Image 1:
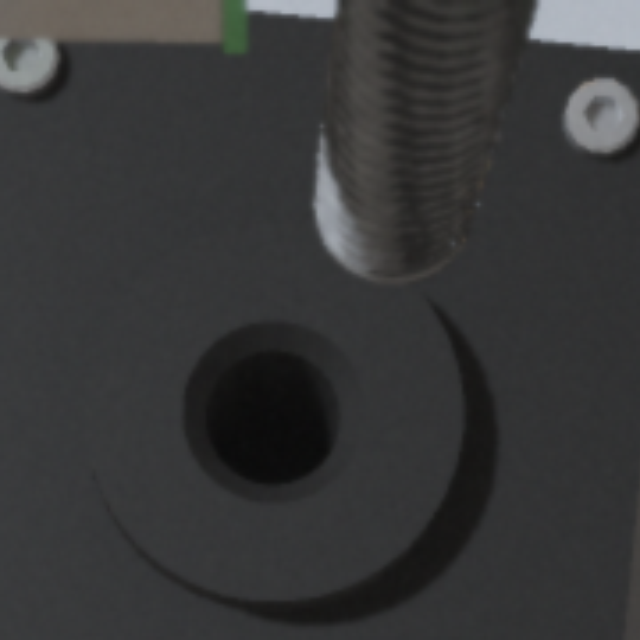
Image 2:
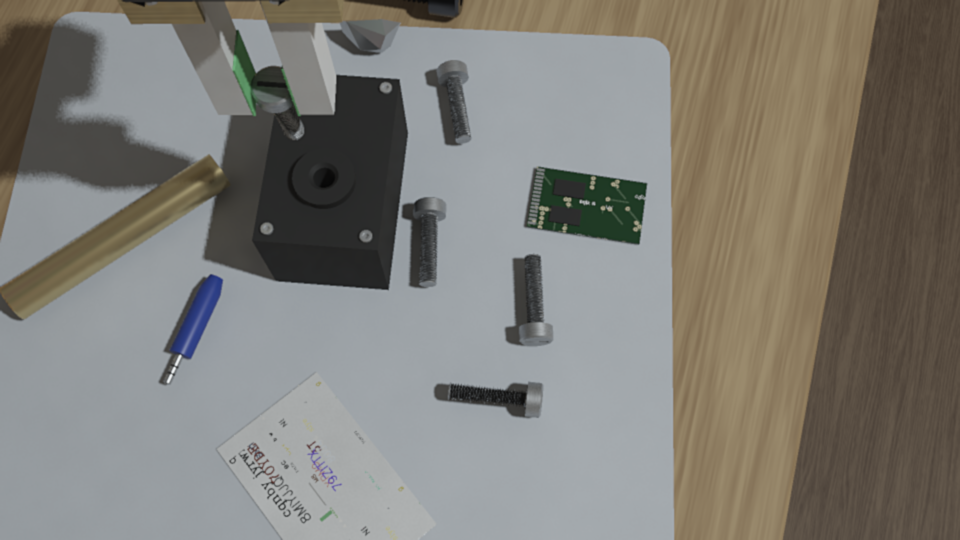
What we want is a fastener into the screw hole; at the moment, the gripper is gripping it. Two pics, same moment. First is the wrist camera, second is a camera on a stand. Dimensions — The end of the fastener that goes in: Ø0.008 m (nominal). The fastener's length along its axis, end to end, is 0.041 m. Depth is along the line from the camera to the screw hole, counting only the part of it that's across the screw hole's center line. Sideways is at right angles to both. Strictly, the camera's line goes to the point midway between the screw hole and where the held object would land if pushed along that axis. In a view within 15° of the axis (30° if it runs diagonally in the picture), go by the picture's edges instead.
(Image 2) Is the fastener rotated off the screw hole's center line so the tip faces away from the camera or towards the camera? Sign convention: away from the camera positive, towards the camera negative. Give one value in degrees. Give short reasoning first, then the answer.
If it were straight, the fastener would be seen about 30° from end-on
It's seen about 25° from end-on
Its back end leans 30 - 25 = 5° towards the camera, so its tip points away from the camera
Final answer: 5
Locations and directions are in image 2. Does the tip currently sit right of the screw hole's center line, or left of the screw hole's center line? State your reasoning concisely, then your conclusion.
Tip at (294, 130), screw hole at (323, 176)
Gap along the axis ≈ 40.2 mm
Pushed straight in, it lands at (311, 176)
Its miss has a component of 11.2 px left
Scale that way ≈ 2.39 px/mm
Offset = 11.2 / 2.39 = 4.7 mm
Final answer: Left
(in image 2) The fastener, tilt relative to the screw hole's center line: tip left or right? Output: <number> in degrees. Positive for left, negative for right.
-2
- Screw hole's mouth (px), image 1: (273, 412)
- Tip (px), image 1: (393, 211)
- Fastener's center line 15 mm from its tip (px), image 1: (424, 55)
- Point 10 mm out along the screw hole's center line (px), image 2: (319, 165)
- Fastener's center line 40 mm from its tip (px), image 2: (272, 85)
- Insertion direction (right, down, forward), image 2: [0.01, 0.35, 0.94]
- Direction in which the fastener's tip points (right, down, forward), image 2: [0.01, 0.26, 0.97]
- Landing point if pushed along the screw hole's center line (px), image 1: (345, 410)
